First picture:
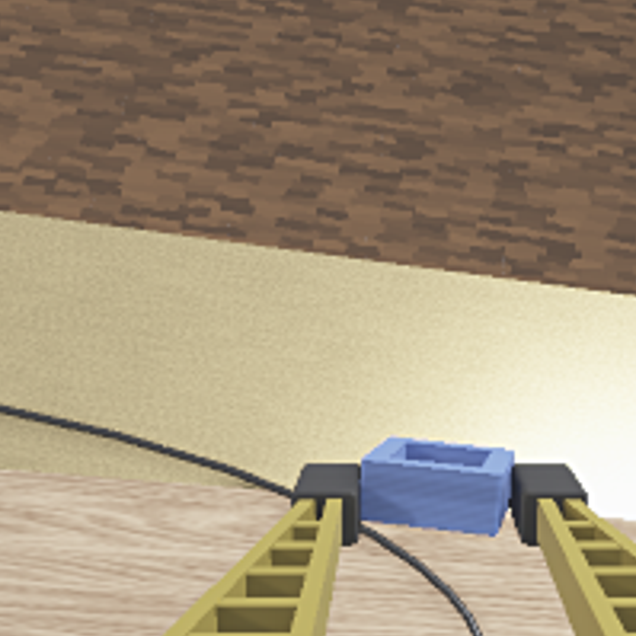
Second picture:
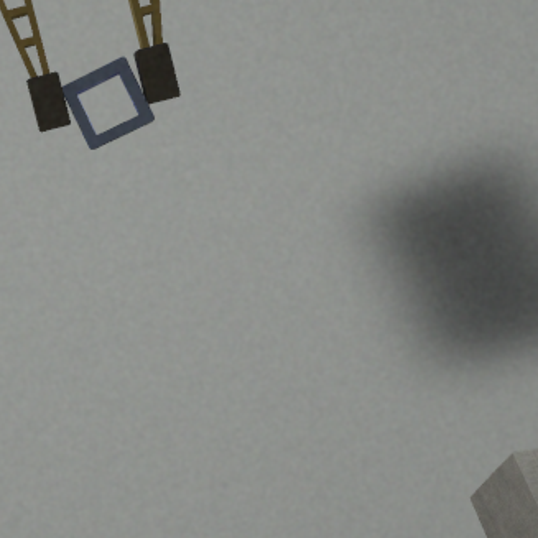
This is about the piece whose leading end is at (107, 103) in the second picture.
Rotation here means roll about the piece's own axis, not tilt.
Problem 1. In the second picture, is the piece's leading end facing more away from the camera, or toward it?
Toward
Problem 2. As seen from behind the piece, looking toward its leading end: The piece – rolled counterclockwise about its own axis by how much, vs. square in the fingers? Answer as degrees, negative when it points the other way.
-11.4
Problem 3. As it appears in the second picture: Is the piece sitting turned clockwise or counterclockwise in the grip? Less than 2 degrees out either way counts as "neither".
Counterclockwise
